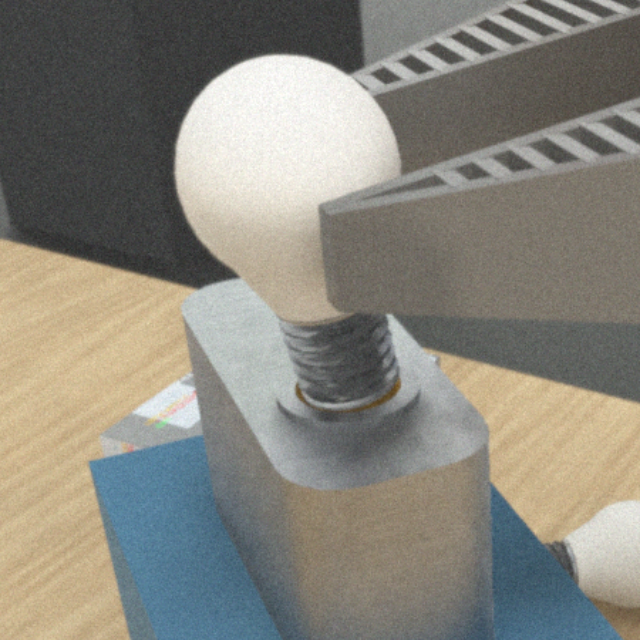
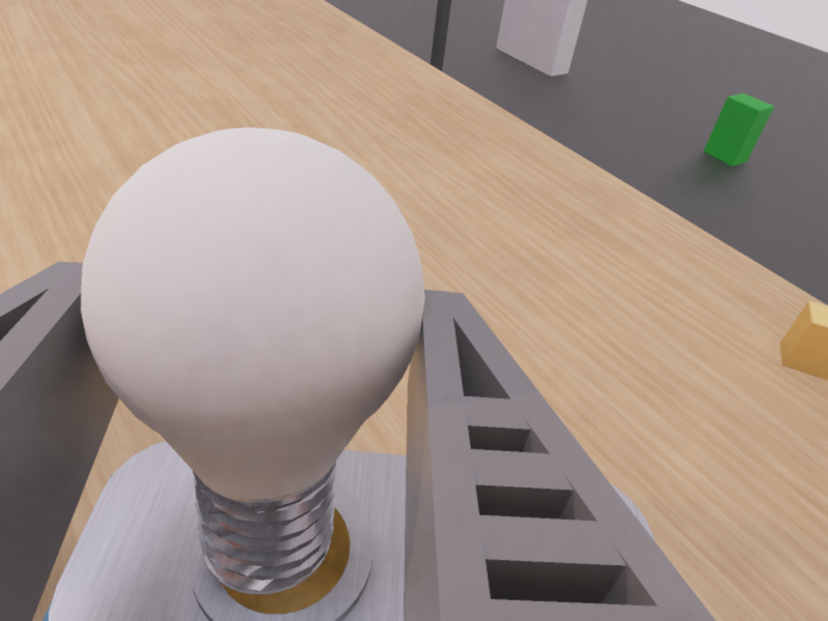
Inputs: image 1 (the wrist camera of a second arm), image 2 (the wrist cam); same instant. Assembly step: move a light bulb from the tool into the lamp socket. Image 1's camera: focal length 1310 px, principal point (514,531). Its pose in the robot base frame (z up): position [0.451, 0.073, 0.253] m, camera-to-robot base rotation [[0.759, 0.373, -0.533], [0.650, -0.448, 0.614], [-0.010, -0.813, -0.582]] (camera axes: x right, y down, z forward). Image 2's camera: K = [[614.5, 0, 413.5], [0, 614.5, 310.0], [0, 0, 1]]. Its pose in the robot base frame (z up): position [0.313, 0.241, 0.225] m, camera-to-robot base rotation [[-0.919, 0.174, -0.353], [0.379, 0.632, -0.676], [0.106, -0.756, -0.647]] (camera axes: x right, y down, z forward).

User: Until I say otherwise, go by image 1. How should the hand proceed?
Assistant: Tilt the light bulb's top 9 deg right and 3 deg to the far side, pivoting on its lower end. Shift the light bulb 0.6 mm left and 1.9 mm to the far side. Then push it straight in.
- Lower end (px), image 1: (351,383)
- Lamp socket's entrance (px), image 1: (348,385)
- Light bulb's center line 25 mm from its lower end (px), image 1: (311,246)
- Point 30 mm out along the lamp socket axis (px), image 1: (331,212)
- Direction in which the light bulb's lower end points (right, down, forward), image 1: [0.17, 0.76, 0.63]
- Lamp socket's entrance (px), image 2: (283,546)
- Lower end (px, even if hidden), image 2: (267,539)
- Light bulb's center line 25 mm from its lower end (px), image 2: (265,388)
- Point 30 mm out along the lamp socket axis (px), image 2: (274,396)
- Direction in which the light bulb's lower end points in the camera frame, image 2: [-0.11, 0.86, 0.51]
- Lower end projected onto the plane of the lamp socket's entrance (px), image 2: (268,545)
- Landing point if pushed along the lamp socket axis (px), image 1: (352,391)

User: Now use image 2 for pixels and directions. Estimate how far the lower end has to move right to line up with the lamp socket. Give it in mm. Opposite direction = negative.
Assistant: 2.0

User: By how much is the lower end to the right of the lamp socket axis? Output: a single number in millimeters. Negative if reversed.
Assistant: -2.0
